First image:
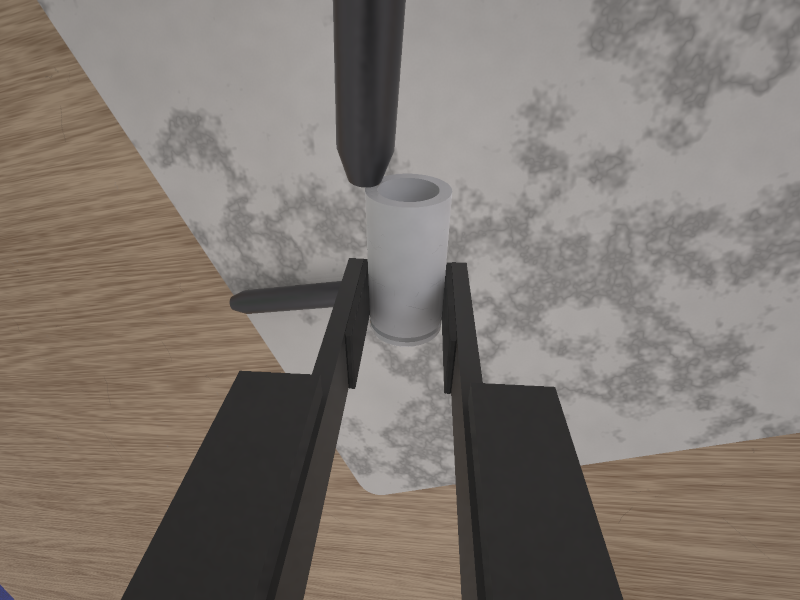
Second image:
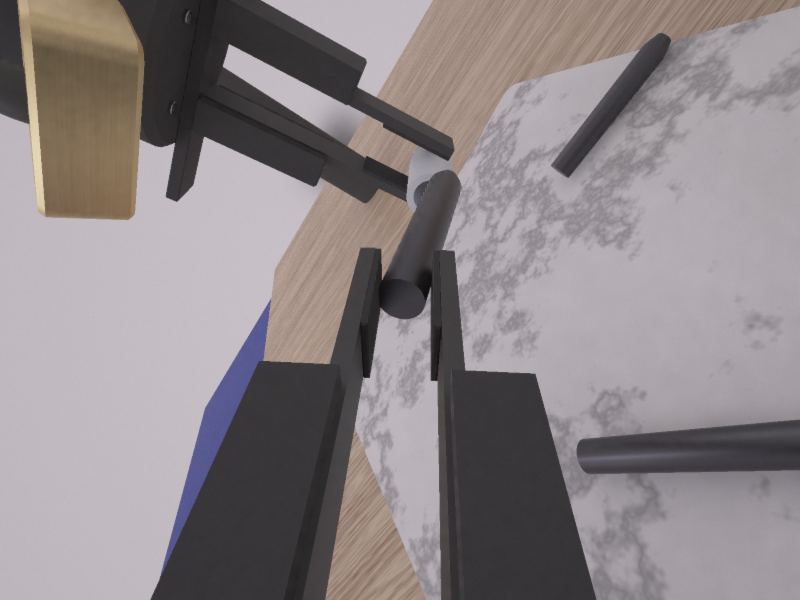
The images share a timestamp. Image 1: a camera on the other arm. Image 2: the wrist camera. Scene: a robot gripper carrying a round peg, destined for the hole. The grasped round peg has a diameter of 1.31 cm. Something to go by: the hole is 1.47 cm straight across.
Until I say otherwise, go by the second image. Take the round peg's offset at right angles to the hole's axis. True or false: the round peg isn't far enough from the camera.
True
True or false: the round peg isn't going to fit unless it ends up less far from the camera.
False
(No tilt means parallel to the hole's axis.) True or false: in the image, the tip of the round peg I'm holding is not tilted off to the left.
True
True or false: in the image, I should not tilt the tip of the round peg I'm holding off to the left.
False
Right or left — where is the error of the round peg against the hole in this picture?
Right
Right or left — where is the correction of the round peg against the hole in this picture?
Left
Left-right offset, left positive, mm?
-7 mm
